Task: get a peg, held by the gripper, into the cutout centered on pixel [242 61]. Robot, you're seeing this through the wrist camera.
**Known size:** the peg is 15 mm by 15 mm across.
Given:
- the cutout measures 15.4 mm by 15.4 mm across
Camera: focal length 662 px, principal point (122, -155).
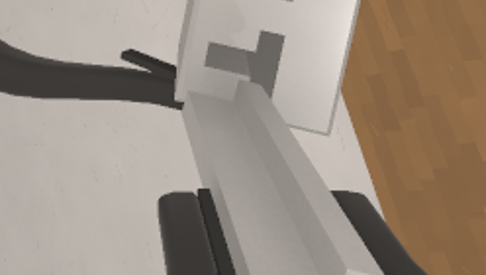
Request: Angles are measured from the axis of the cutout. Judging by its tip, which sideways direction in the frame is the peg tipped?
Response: Left
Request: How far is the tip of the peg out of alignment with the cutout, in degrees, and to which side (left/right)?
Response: 8 degrees, left
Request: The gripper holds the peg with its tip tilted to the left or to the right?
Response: The tip is tilted to the left.
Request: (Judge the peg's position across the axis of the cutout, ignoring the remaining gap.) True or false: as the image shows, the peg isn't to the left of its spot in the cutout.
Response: False
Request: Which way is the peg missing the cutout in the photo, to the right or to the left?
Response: It's missing it to the left.
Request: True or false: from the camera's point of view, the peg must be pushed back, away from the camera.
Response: False
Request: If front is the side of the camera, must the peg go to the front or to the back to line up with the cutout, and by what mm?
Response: To the front, 9.3 mm.
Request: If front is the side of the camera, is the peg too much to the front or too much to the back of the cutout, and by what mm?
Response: Too much to the back, 9.3 mm.
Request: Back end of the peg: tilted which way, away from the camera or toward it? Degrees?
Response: Toward the camera, 3°
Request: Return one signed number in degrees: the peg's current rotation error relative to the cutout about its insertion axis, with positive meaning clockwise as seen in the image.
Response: 4
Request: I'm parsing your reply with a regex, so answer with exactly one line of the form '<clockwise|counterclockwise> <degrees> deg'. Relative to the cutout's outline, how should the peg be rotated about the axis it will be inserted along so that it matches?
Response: counterclockwise 4 deg
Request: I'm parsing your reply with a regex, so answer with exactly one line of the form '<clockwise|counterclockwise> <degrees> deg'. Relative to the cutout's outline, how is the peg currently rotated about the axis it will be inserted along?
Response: clockwise 4 deg
